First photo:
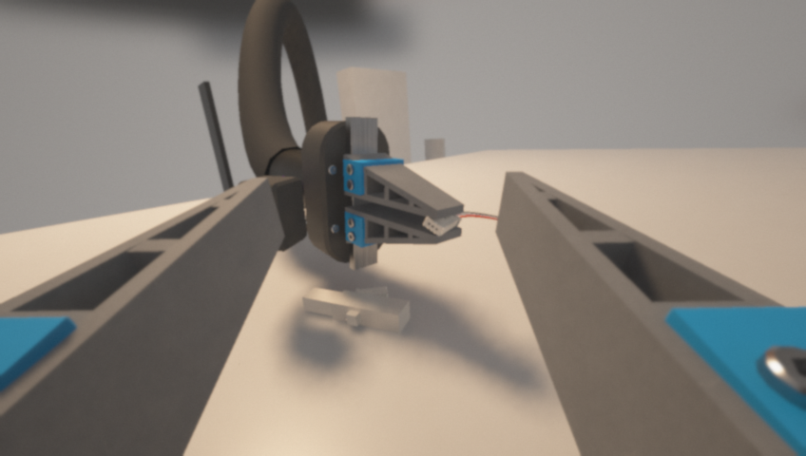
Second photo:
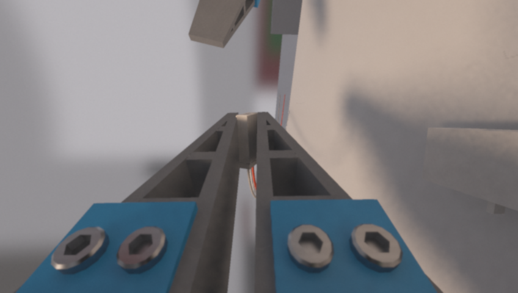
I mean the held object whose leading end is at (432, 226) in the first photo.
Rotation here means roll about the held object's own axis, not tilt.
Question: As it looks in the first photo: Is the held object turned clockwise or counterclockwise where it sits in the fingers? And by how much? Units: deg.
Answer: Clockwise, 25°

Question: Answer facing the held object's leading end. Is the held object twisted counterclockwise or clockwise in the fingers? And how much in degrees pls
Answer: Clockwise, 25°

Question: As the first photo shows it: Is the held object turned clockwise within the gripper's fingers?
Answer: Yes
